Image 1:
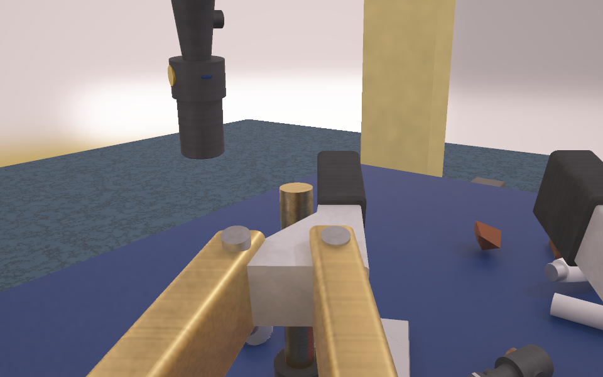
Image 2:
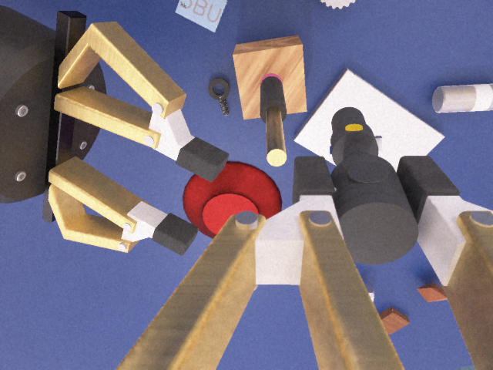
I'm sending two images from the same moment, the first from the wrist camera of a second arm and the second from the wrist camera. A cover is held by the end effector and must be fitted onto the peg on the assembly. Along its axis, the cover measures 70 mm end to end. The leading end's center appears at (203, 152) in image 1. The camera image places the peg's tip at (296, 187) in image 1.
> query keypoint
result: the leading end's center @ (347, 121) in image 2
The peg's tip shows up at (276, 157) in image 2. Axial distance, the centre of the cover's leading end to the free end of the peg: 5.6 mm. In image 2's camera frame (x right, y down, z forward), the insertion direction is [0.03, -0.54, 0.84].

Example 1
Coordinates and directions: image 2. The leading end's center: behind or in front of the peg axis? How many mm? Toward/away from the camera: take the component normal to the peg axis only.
10 mm in front

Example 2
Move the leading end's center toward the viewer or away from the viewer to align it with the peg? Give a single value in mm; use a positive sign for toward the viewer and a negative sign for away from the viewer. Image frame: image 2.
-10

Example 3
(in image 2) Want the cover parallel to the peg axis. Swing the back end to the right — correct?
Yes

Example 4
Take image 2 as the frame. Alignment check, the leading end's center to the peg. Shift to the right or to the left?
Left

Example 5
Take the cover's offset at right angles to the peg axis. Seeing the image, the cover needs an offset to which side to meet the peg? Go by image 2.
The left
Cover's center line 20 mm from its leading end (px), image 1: (198, 85)
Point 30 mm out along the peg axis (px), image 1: (293, 71)
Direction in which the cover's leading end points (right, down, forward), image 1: [-0.02, 0.91, 0.40]
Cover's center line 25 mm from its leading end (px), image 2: (354, 149)
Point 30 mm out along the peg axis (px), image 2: (279, 195)
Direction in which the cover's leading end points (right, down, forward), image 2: [0.14, -0.54, 0.83]
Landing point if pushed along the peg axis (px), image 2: (344, 116)
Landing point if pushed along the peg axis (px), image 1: (204, 170)

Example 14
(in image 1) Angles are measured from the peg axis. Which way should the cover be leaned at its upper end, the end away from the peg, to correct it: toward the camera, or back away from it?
Back away from it

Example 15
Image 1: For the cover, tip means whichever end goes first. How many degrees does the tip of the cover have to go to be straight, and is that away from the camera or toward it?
6°, toward the camera
